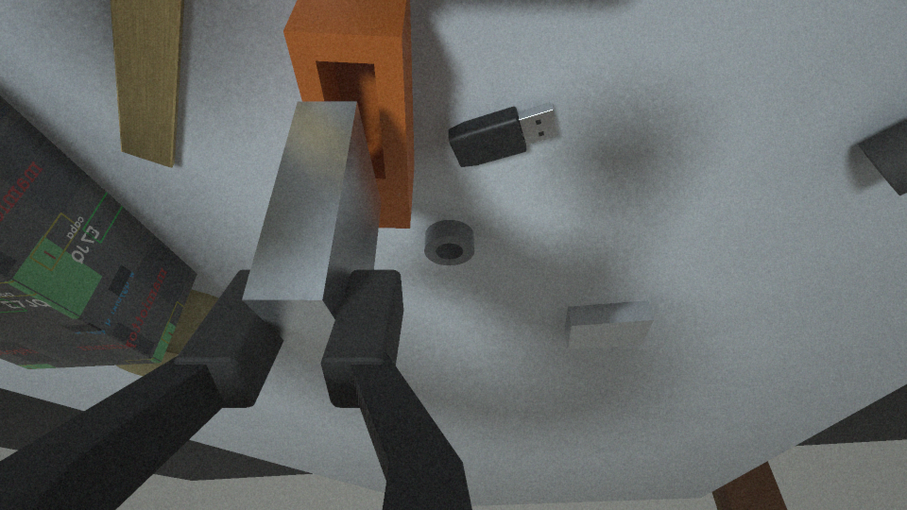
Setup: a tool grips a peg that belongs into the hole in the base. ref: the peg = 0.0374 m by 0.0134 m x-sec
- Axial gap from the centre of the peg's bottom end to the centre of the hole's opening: 9.7 mm
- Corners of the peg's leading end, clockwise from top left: (297, 101), (356, 101), (381, 202), (337, 202)
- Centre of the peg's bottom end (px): (345, 159)
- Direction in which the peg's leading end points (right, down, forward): [0.00, -0.86, 0.51]
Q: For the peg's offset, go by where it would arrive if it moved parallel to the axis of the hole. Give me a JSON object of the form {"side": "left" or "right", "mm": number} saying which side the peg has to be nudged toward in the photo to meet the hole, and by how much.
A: {"side": "right", "mm": 0.9}
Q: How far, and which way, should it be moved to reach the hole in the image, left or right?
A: 0.9 mm right
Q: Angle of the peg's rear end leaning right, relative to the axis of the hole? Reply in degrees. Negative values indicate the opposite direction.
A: 1
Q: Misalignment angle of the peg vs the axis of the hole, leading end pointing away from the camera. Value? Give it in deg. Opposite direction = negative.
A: -5
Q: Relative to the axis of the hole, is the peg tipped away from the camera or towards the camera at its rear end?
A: Away
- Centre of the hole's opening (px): (355, 128)
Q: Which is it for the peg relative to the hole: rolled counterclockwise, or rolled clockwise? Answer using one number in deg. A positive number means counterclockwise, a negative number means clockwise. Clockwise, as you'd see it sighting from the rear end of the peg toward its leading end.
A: 3
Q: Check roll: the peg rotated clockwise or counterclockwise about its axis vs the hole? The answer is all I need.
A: Counterclockwise
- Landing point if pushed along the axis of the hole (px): (350, 135)
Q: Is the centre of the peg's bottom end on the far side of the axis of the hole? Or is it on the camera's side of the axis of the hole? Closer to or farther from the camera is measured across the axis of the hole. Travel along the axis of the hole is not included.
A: Far side
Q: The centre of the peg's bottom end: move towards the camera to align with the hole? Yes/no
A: Yes
